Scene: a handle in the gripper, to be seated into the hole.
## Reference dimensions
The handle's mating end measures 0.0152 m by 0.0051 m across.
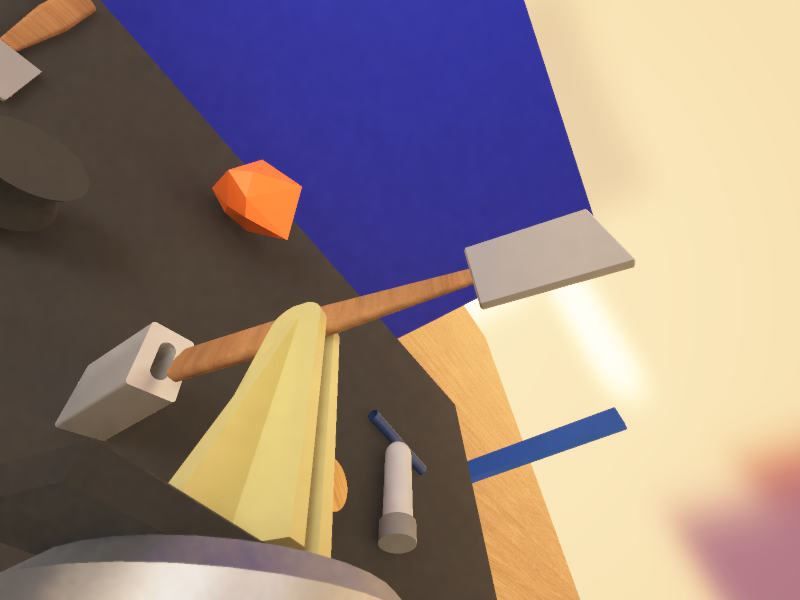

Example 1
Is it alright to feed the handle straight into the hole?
Not yet. Swing the handle's back end 11.5 deg up in the image, pivoting on its leading end. Roll it 9.3 deg counterclockwise, as seen from its back end. Move the handle 4.1 mm up in the image and 2.7 mm away from the camera. Then push it straight in.

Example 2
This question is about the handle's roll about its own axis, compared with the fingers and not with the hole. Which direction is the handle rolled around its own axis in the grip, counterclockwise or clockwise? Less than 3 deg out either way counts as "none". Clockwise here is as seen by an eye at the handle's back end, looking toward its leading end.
none
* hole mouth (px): [163, 360]
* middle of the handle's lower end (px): [173, 367]
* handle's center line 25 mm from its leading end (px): [228, 350]
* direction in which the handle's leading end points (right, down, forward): [-0.93, 0.28, 0.22]
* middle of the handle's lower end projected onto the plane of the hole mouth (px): [164, 372]
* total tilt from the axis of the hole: 11.6 deg
